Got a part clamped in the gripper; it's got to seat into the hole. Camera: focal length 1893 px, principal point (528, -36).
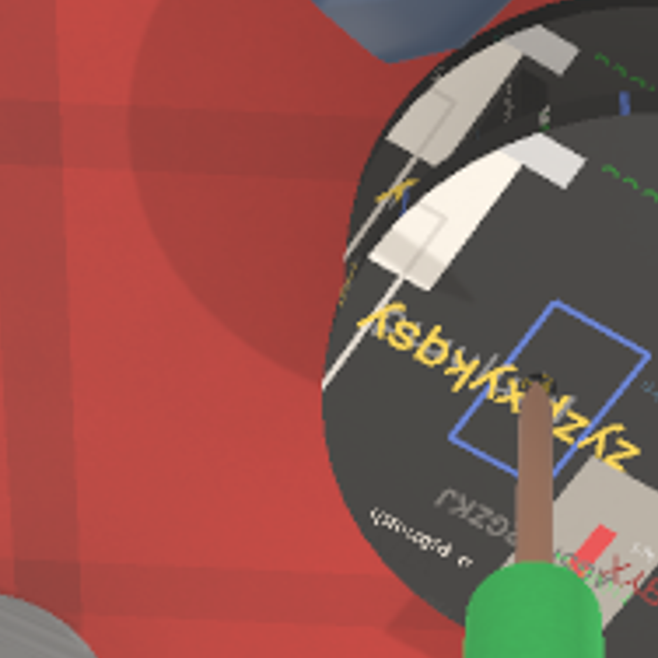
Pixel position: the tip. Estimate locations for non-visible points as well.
(536, 383)
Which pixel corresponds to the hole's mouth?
(538, 387)
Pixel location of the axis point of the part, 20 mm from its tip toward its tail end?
(534, 508)
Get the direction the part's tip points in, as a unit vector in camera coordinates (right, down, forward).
[0.01, -0.26, 0.97]
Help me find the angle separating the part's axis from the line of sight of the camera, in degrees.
27
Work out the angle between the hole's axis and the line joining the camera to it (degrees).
35
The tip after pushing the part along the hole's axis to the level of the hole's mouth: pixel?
(535, 336)
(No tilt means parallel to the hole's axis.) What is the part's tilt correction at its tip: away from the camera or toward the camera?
The tip needs 7° toward the camera.
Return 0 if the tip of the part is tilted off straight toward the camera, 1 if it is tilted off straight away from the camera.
1
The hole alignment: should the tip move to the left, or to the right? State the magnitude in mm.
0 mm
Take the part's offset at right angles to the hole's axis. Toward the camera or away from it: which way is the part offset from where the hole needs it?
Toward
